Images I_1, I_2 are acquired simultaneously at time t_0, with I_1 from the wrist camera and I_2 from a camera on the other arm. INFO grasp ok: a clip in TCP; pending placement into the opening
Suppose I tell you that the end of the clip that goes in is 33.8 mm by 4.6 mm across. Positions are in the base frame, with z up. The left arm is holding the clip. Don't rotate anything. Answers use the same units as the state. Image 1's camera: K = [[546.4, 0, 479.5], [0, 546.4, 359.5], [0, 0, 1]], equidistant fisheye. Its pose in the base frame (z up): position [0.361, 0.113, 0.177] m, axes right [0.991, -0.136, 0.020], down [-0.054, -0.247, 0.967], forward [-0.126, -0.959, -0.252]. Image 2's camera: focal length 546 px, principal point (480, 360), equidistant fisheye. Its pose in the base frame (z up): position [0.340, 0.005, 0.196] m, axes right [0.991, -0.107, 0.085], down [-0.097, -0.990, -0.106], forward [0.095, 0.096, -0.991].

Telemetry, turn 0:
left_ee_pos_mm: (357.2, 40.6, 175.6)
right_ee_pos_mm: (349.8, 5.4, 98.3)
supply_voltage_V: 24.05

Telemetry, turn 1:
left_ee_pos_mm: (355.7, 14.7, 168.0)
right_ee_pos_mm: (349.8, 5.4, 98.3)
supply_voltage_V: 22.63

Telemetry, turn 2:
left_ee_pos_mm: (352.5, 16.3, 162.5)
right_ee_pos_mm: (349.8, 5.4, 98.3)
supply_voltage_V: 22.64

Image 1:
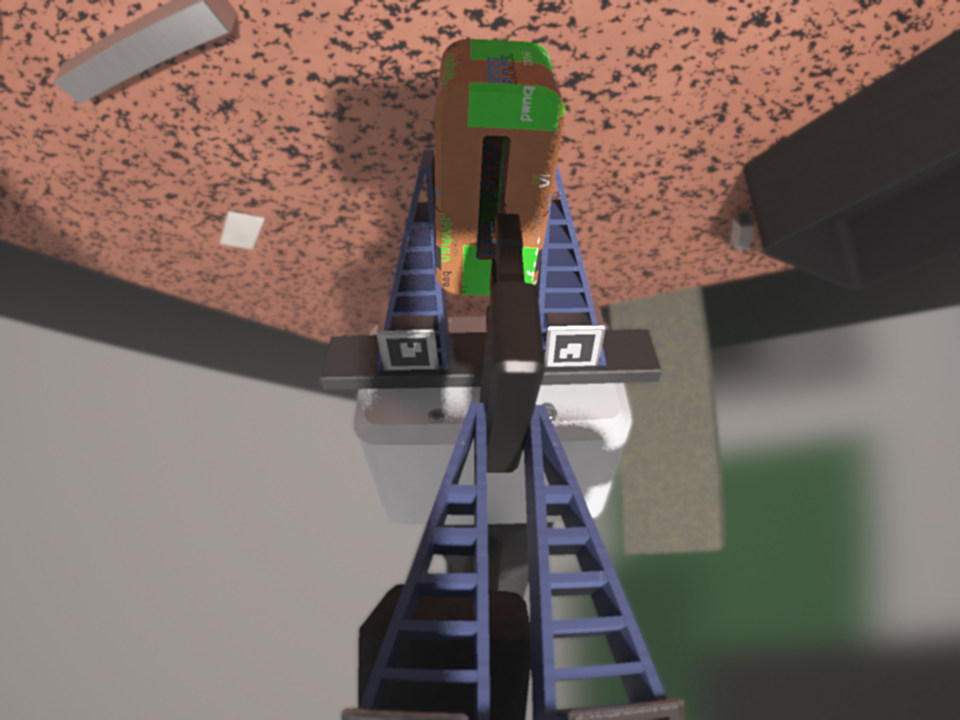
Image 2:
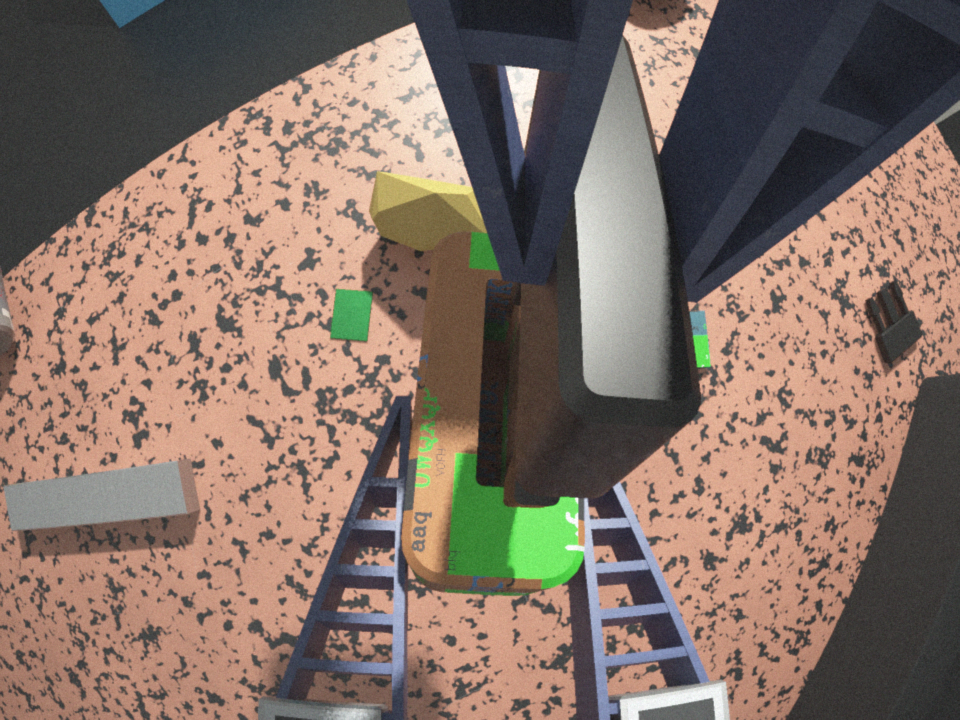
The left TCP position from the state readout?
(352.5, 16.3, 162.5)
